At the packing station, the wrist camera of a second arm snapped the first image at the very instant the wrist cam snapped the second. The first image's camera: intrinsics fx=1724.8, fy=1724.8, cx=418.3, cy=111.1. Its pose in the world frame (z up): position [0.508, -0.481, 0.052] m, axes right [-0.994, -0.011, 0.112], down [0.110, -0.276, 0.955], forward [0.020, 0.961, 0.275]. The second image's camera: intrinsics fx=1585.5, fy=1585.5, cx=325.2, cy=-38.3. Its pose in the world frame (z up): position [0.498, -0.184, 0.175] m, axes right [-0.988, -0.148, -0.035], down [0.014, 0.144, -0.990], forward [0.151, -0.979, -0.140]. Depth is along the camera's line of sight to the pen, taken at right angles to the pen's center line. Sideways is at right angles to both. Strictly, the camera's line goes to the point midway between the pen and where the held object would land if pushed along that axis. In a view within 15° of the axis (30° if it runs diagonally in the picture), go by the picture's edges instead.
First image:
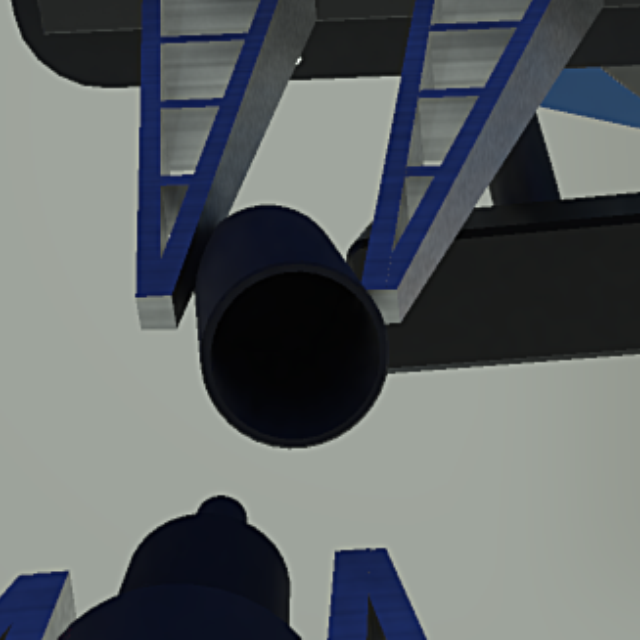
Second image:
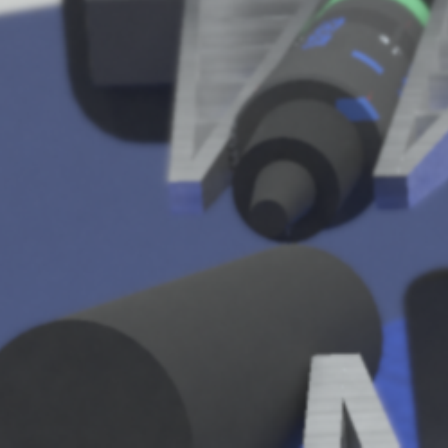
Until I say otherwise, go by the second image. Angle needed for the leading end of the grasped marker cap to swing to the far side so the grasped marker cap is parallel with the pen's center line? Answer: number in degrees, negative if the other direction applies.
-6
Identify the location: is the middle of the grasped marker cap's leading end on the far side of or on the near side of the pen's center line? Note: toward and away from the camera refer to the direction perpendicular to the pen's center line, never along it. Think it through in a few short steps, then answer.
The second image: leading end at [297, 334], pen at [268, 218]
The first image: leading end at [295, 355], pen at [221, 518]
Let g be the gap along the axis, d the offset away from the second image's camera, and s the offset to the right in the second image
s ≈ 8.3 mm
In the second image it looks 8.1 mm out along the axis: 0.35 g + 0.94 d - 0.06 s = 8.1
In the first image it looks 15.7 mm out along the axis: 0.49 g + 0.59 d + 0.63 s = 15.7
Solving: g = 18.8 mm, d = 2.2 mm
=> Far side
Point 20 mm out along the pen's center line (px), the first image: [242, 413]
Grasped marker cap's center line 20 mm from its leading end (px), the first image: [282, 318]
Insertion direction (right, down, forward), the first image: [0.01, 0.27, -0.96]
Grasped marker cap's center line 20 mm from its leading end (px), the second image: [224, 372]
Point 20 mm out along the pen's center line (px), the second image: [230, 279]
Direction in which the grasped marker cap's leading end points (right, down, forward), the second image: [0.30, 0.06, 0.95]
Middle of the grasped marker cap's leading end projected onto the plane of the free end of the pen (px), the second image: [324, 273]
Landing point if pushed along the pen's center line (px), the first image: [283, 444]
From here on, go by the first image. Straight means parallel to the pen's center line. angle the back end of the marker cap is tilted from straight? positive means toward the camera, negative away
-14°
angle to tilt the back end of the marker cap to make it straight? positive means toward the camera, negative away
+14°
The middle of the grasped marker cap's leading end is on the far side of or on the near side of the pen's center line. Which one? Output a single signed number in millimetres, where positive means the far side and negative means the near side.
-7.7
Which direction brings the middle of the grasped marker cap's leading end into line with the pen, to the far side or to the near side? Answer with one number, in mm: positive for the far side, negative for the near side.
+7.7
